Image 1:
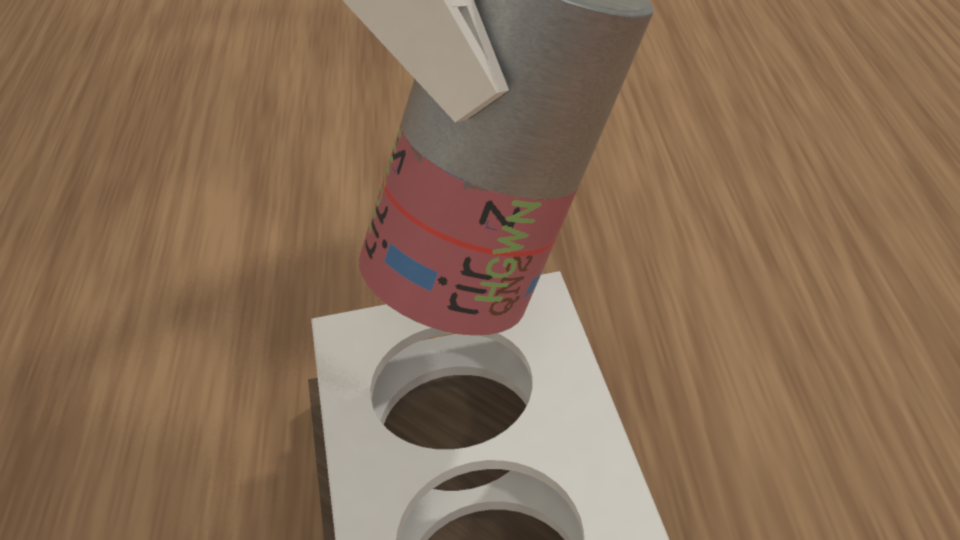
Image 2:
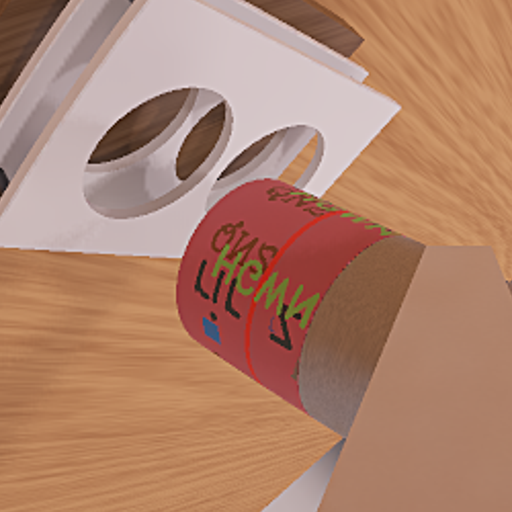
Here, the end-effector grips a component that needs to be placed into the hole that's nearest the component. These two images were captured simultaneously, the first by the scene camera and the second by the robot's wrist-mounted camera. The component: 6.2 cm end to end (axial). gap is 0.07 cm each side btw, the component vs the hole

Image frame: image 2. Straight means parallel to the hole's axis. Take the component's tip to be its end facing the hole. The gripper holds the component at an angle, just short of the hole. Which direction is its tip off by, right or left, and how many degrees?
Left, 18 degrees
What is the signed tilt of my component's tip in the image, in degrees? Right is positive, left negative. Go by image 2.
-18°
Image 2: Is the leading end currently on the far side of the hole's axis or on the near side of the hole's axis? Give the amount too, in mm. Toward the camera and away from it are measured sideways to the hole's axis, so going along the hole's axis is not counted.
0.4 mm to the far side
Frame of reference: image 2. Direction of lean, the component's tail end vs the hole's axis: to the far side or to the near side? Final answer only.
near side
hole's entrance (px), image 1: (451, 383)
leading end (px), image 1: (442, 282)
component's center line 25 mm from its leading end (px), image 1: (485, 167)
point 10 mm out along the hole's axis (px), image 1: (447, 351)
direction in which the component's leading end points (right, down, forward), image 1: [-0.32, 0.81, 0.49]
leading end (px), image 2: (245, 264)
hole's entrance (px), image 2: (160, 156)
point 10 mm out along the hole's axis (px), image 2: (184, 191)
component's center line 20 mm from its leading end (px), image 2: (327, 309)
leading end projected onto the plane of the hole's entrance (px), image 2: (165, 154)
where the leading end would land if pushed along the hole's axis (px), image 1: (455, 385)
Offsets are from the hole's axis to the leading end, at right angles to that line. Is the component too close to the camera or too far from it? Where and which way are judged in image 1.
Too close
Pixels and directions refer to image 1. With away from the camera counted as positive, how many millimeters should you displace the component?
0.8 mm
